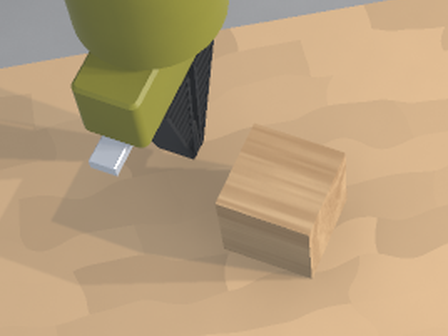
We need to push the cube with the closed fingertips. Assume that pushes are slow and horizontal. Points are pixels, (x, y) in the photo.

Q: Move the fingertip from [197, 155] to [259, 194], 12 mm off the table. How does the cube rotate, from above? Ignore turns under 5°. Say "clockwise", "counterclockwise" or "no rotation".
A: no rotation
